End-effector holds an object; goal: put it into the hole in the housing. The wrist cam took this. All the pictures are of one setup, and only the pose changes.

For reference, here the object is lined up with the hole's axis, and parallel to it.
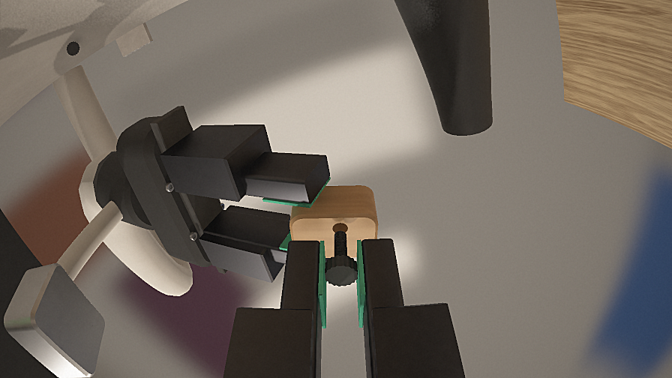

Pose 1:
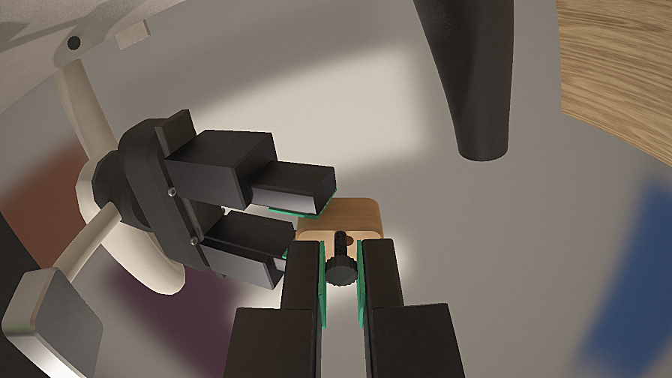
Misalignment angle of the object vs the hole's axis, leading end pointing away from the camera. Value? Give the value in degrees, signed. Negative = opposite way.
0
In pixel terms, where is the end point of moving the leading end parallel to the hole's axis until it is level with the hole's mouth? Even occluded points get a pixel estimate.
(340, 233)

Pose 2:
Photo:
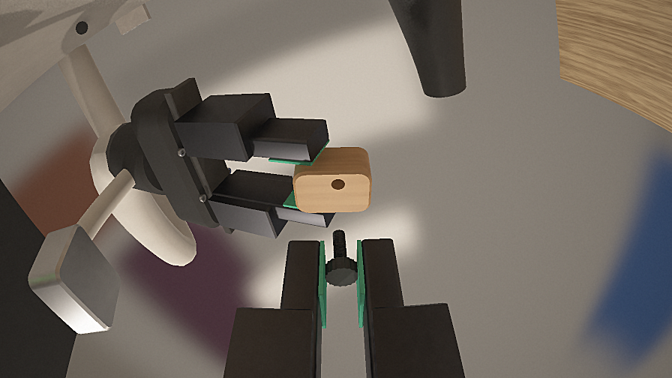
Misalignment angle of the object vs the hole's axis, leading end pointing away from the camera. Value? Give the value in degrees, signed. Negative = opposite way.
0
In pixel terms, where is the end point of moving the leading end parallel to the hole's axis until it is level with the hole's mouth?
(337, 186)

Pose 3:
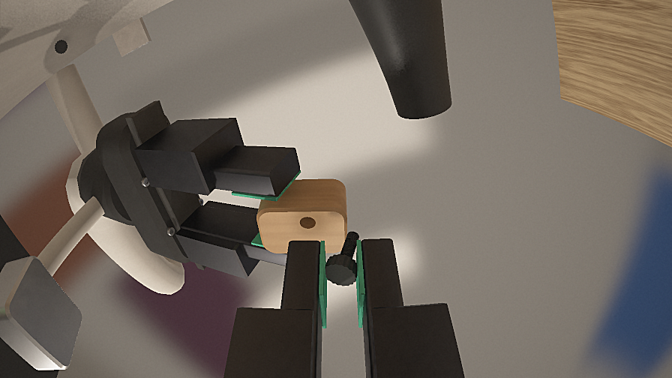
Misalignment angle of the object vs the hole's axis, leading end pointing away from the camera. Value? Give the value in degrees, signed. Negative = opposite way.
0
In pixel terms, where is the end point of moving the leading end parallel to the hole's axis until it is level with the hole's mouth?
(353, 231)

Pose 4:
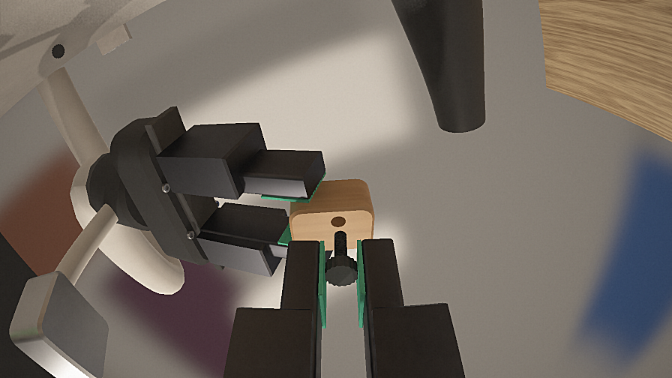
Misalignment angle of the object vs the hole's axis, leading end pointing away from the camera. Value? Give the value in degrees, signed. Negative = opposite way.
2
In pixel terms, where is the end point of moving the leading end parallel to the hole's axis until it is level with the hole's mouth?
(338, 219)

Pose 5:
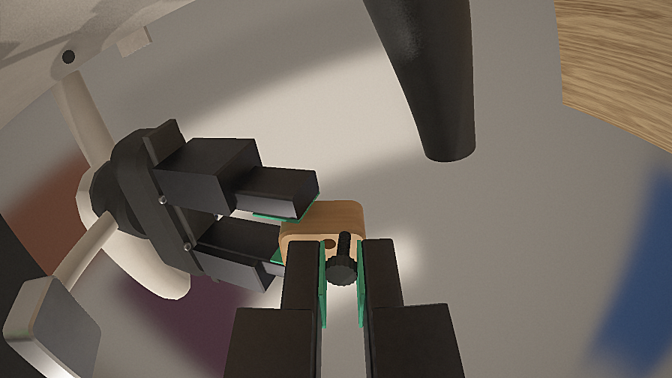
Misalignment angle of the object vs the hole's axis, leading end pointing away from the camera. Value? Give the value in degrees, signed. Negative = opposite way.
1
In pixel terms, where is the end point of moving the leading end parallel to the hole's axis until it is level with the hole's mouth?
(345, 234)

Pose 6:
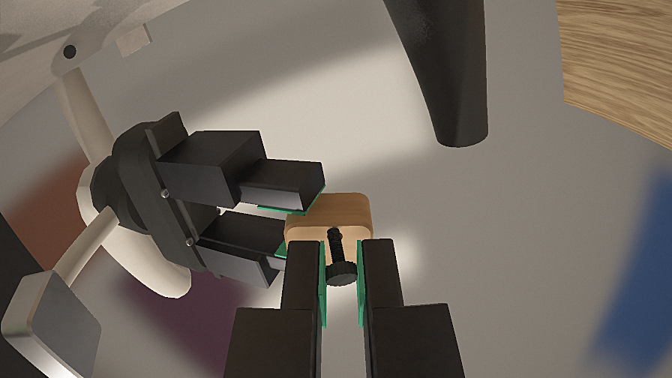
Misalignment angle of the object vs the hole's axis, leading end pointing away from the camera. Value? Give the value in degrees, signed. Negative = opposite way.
-16
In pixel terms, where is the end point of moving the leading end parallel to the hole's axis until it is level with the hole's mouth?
(333, 227)

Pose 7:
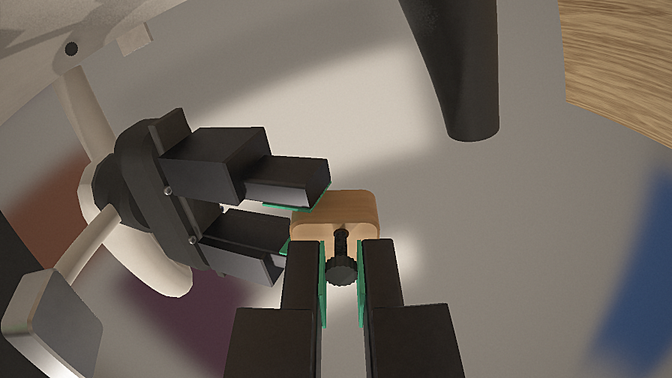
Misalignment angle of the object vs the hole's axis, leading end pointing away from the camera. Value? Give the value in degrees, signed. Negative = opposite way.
0
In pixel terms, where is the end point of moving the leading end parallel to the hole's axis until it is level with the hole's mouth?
(340, 234)
